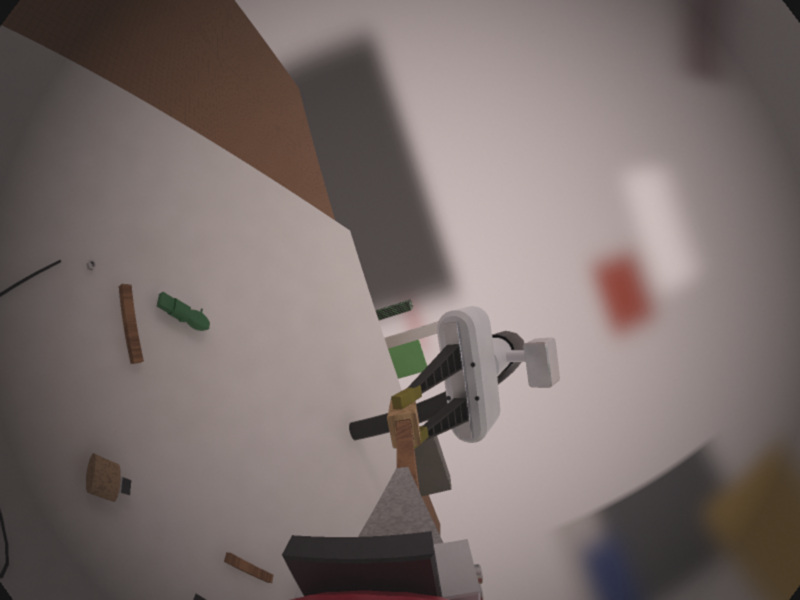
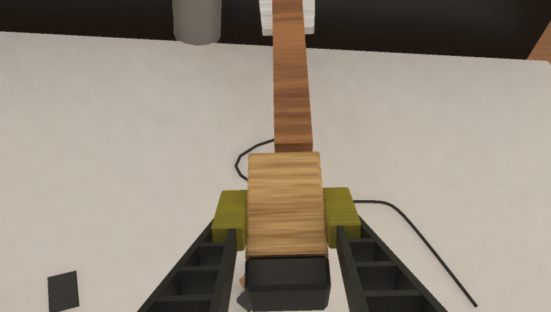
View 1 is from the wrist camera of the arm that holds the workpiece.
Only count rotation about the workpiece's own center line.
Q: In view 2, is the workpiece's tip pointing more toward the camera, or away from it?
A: Toward
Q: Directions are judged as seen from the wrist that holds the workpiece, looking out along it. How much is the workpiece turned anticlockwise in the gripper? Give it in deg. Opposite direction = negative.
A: 0
